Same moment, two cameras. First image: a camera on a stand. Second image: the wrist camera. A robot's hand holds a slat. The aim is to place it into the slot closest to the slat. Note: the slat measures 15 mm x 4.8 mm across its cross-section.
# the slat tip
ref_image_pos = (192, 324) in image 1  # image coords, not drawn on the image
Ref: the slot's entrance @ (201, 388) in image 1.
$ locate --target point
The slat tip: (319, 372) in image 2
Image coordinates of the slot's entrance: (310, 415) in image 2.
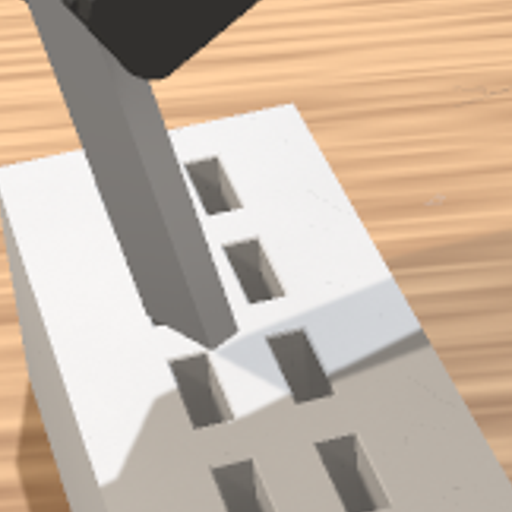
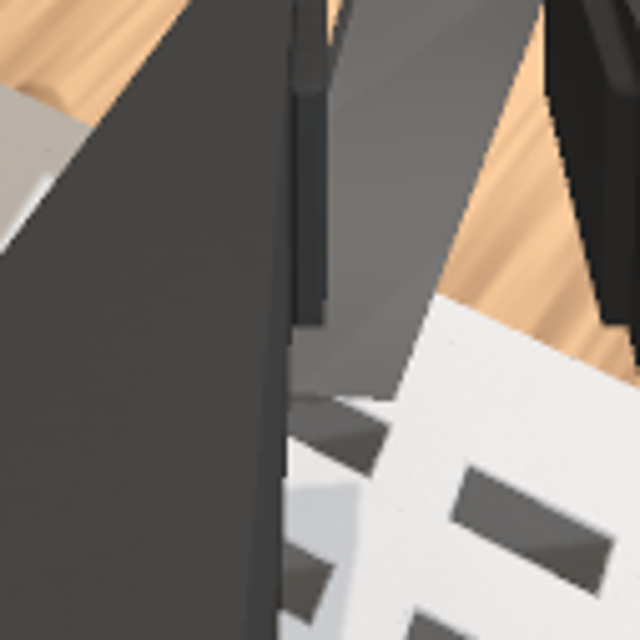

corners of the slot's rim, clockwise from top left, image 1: (168, 360), (206, 351), (235, 417), (195, 427)
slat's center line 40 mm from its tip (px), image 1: (101, 79)
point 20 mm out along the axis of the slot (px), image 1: (186, 270)
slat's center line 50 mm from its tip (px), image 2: (427, 39)
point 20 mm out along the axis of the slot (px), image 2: (321, 331)
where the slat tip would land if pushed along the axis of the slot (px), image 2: (313, 416)
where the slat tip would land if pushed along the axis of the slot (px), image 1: (200, 387)
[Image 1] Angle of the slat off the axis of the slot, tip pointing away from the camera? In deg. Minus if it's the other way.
-1
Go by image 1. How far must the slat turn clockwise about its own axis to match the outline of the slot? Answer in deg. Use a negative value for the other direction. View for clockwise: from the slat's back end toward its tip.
24
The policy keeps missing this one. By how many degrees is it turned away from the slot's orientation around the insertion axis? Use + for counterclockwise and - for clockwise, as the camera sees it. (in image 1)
24°
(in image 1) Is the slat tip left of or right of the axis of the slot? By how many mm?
0 mm
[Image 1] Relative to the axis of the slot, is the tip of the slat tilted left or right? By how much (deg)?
right, 11 degrees
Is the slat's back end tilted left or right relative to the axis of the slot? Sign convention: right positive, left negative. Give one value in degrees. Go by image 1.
-11
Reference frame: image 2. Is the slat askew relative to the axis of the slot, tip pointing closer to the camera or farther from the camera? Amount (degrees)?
closer, 9 degrees
